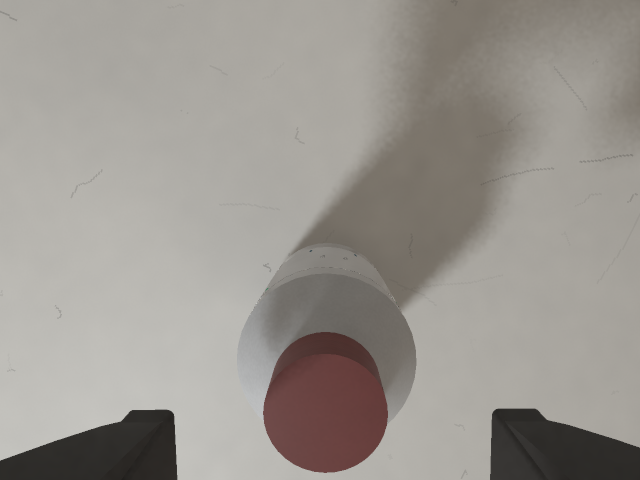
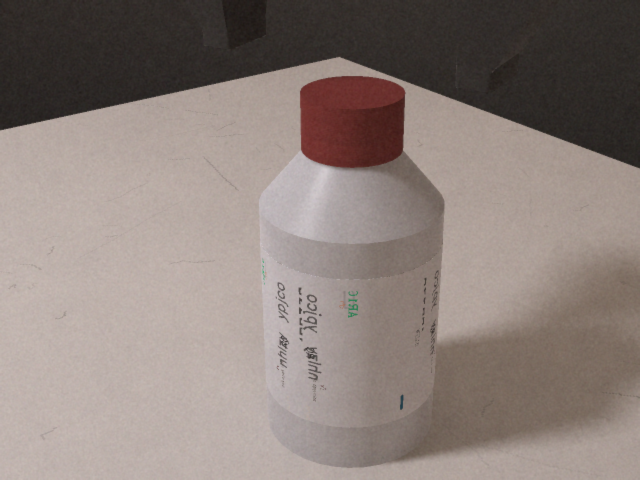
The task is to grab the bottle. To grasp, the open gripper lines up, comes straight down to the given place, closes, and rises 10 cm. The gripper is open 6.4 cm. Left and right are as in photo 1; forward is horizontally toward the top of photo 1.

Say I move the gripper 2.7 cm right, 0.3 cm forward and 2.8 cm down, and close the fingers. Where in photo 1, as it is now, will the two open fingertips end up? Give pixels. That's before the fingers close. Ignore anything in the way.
[314, 382] and [561, 381]

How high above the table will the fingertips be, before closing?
8.9 cm

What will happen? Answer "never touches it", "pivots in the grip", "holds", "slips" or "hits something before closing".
hits something before closing
